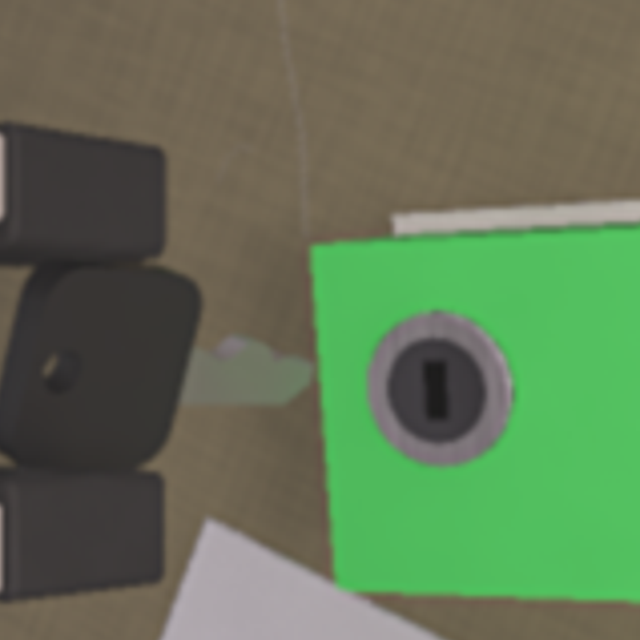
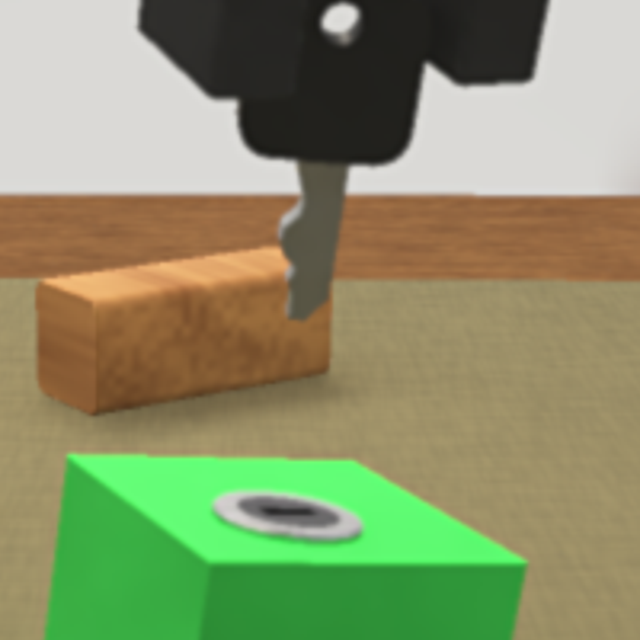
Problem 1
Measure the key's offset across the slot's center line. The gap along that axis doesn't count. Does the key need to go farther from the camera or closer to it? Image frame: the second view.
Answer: Farther from the camera, by 6.5 mm.

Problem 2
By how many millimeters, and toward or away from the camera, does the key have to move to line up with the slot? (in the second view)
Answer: 6.5 mm away from the camera.

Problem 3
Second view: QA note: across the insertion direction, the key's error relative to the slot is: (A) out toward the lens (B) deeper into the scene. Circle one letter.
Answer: A

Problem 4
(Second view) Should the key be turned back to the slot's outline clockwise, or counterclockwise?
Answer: counterclockwise

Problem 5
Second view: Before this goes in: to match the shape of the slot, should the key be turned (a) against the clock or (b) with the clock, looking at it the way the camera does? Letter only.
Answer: a

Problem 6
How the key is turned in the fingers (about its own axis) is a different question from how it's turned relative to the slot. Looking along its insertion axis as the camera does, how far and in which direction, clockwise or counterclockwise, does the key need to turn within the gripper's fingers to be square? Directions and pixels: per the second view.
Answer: It needs to turn 20° counterclockwise in the fingers.

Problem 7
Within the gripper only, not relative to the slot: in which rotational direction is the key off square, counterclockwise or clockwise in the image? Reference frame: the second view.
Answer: Clockwise

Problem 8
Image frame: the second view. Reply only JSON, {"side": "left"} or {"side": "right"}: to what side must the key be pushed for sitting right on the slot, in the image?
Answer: {"side": "right"}

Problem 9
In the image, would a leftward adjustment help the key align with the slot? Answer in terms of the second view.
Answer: No

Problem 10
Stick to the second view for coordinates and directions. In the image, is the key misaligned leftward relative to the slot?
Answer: Yes

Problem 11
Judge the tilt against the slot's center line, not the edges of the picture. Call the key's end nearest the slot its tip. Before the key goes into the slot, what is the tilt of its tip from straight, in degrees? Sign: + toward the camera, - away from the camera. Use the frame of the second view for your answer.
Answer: -16°

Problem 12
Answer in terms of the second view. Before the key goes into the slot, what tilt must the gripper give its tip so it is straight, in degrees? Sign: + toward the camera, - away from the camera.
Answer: +16°
